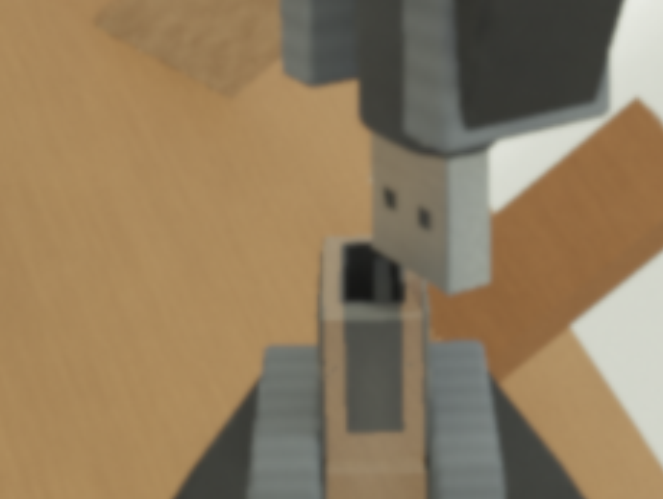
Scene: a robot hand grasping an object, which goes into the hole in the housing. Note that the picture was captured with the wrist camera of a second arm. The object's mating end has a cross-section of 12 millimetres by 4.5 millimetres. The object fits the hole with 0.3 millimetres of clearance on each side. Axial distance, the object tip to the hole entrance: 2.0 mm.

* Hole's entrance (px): x=372, y=271
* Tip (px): x=429, y=265
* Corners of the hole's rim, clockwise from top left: x=344, y=243, x=398, y=242, x=402, y=302, x=342, y=304
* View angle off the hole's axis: 66 deg
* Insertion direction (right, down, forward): [0.02, 0.98, 0.19]
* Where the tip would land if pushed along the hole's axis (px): x=429, y=286
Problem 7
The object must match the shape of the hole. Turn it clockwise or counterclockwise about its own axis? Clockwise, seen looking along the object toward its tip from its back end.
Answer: Clockwise
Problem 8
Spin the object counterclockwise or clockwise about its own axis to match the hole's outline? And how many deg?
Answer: 31 deg clockwise
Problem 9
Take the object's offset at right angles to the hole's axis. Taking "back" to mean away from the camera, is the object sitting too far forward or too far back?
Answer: too far forward
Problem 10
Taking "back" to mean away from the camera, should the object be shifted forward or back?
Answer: back
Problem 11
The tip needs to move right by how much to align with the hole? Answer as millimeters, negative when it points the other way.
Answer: -5
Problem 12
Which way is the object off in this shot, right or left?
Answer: It's off to the right.
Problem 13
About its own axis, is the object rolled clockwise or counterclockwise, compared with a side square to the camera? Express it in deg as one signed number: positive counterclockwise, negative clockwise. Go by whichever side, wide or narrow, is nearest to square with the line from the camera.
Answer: 34
